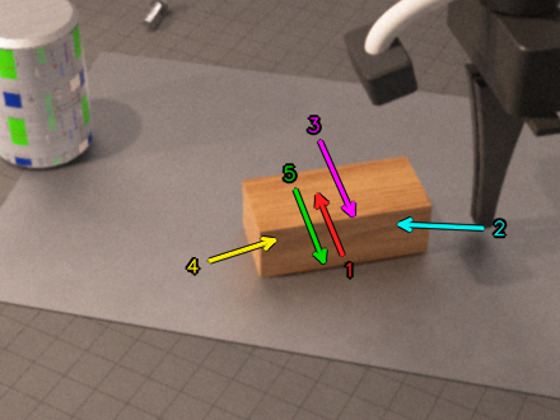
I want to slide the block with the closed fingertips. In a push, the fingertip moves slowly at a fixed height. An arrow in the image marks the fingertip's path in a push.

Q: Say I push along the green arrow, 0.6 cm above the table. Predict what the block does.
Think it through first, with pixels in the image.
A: The push goes from (295, 190) to (323, 261).
In the image, it goes mostly down.
The center of mass is at (334, 215). Projected to the push's height, it's at (334, 231).
The push's line passes left of the center of mass.
Pushing down, left of the center of mass, turns it counterclockwise.
Answer: It slides, and turns counterclockwise by about 45° (seen from above).
